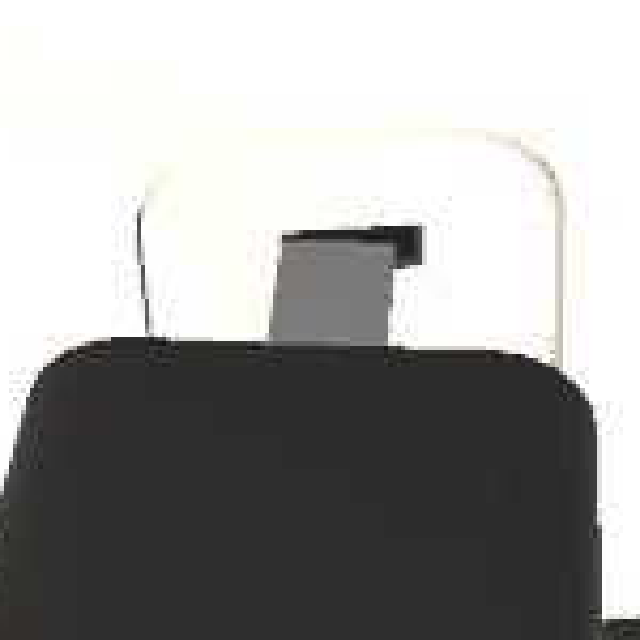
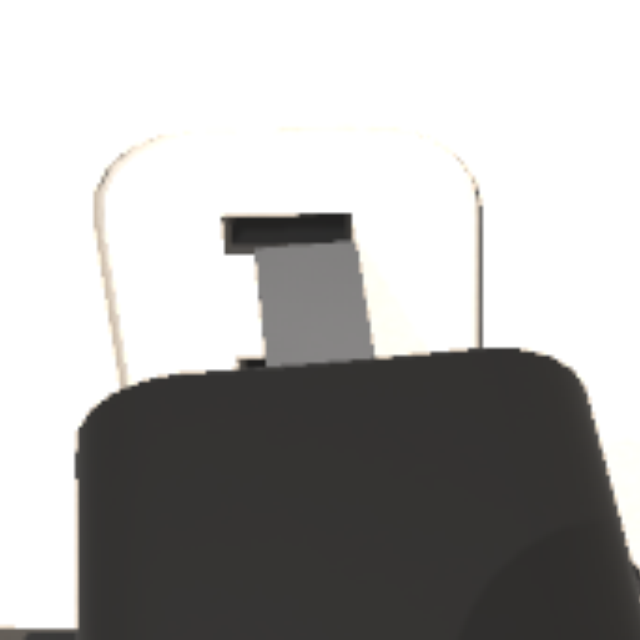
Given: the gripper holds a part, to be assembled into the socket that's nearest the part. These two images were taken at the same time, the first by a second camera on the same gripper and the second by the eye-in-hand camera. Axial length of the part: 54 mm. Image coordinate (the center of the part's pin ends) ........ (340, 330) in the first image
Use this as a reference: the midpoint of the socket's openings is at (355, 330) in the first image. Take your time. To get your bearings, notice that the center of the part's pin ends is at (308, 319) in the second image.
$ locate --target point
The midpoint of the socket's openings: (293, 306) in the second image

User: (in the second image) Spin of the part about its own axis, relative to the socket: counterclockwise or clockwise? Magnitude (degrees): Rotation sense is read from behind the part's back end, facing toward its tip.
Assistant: clockwise, 1°
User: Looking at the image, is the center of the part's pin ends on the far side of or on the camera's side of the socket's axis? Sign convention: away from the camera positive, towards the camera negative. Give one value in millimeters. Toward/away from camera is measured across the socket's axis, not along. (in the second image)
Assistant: 1
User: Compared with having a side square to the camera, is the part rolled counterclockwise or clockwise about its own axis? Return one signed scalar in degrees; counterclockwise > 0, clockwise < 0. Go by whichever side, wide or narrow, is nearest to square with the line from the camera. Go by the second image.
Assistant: -3
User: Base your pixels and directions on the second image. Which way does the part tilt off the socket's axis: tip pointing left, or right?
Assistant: left
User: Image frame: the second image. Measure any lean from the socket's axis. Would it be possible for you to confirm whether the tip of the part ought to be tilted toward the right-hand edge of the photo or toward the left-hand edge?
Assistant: It ought to be tilted toward the right-hand edge.
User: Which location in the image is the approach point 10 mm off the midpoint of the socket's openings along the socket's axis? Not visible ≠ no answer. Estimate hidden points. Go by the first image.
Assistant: (362, 453)
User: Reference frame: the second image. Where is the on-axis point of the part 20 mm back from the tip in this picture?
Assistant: (339, 564)
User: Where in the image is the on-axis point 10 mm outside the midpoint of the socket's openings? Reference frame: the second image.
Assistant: (290, 419)
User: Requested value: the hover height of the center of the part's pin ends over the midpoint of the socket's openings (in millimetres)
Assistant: 1 mm
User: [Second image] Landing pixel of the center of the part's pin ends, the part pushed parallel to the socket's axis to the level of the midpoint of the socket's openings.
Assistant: (308, 312)
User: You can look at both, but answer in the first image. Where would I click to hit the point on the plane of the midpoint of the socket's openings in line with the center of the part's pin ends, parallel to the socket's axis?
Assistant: (339, 323)
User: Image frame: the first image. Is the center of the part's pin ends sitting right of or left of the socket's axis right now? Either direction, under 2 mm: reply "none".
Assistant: none
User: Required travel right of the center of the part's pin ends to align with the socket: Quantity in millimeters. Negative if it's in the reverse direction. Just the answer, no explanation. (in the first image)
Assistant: 1
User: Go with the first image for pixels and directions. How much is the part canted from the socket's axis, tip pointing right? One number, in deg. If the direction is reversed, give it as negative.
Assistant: 6
